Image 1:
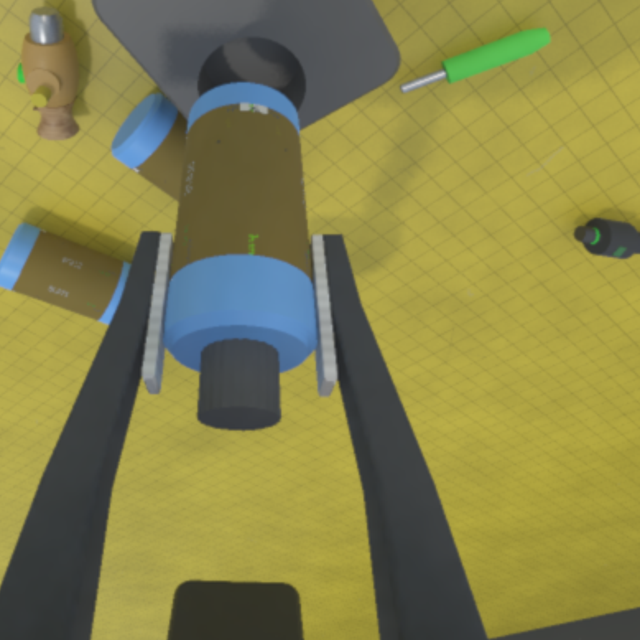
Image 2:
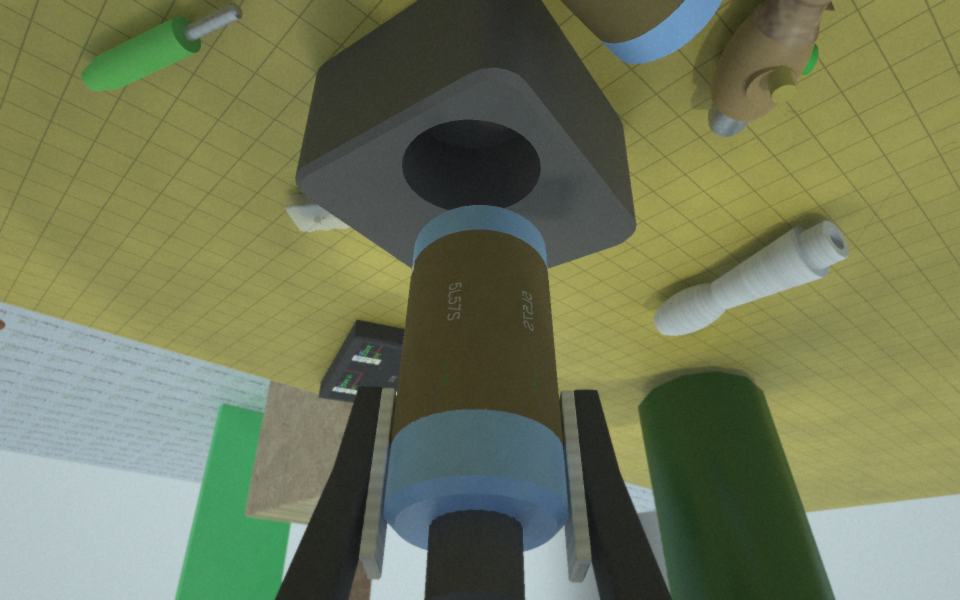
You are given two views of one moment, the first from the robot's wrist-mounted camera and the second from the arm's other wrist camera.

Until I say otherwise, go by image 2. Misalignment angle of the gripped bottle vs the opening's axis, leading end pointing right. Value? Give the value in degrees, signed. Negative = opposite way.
0
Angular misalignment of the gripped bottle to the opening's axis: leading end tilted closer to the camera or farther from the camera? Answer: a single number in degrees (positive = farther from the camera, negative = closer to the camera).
+13
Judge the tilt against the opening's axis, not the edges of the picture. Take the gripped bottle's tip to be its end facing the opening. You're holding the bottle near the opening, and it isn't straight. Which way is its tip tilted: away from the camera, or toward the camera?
away
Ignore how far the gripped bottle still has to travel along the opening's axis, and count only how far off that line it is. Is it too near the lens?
No
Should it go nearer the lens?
Yes
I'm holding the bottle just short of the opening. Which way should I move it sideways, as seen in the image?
Left.
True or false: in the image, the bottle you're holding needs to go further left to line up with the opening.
True
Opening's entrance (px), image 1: [251, 88]
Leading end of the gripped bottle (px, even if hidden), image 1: [243, 120]
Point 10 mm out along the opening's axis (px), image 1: [252, 103]
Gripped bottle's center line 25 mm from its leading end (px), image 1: [242, 189]
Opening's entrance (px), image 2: [471, 171]
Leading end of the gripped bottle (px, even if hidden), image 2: [480, 250]
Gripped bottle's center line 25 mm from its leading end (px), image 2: [478, 332]
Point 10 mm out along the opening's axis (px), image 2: [470, 202]
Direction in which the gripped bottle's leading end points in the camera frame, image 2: [0.01, -0.75, 0.67]
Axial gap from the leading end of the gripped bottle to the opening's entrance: 22.8 mm
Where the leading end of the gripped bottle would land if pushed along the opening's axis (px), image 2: [481, 176]
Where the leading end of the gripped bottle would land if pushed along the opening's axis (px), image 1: [243, 82]
